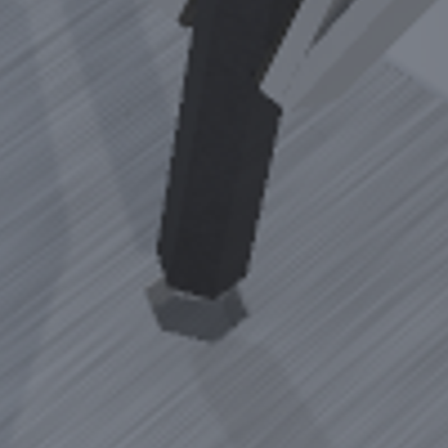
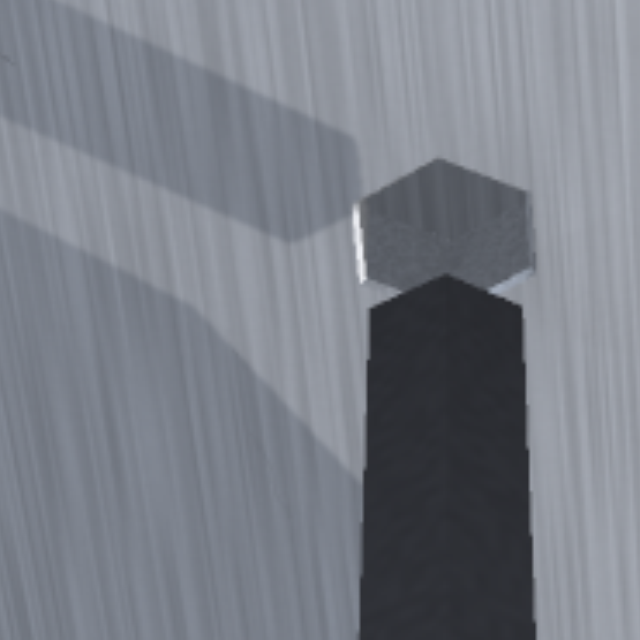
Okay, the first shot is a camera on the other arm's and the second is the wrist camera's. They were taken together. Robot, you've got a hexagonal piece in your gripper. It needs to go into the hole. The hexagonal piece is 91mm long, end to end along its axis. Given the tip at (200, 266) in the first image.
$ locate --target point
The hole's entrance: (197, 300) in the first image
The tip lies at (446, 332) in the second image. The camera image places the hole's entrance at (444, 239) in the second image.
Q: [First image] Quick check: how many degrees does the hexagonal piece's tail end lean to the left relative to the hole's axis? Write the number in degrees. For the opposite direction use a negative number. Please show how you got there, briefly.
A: Tip at (200, 266)
30 mm back along its center line: (227, 124)
If it were straight, that would be at (233, 119)
The difference has a component of 4.9 px to the left
At about 8.06 px/mm, that's 4.9 / 8.06 = 0.6 mm
Its tail end leans asin(0.6 / 30) = 1° that way, so its tip points to the right
Answer: 1
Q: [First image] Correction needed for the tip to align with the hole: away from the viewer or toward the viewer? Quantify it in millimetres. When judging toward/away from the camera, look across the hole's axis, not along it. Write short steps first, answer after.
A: The first image: tip at (200, 266), hole at (197, 300)
The second image: tip at (446, 332), hole at (444, 239)
Let g be the gap along the axis, d the offset away from the first image's camera, and s the offset to the right in the first image
s ≈ -0.5 mm
In the first image it looks 4.6 mm out along the axis: 0.63 g + 0.78 d = 4.6
In the second image it looks 6.4 mm out along the axis: 0.66 g - 0.61 d - 0.44 s = 6.4
Solving: g = 8.5 mm, d = -1.0 mm
Answer: away, 1.0 mm
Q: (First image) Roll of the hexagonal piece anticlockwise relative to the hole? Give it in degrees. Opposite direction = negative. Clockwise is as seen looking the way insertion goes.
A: -4
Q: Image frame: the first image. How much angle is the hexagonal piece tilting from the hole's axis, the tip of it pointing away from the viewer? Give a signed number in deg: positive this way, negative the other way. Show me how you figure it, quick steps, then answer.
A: Tip at (200, 266)
30 mm back along its center line: (227, 124)
If it were straight, that would be at (233, 119)
The difference has a component of 6.0 px toward the viewer
At about 5.8 px/mm, that's 6.0 / 5.8 = 1.0 mm
Its tail end leans asin(1.0 / 30) = 2° that way, so its tip points away from the viewer
Answer: 2
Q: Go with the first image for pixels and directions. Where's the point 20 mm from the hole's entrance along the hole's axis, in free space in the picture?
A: (217, 208)
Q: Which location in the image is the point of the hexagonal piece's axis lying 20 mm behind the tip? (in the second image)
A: (446, 567)
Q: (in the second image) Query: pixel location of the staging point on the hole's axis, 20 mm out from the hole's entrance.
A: (444, 445)
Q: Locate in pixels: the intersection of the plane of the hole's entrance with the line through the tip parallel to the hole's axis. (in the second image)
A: (446, 250)
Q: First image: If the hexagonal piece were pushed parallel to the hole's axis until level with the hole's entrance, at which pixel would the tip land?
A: (192, 304)
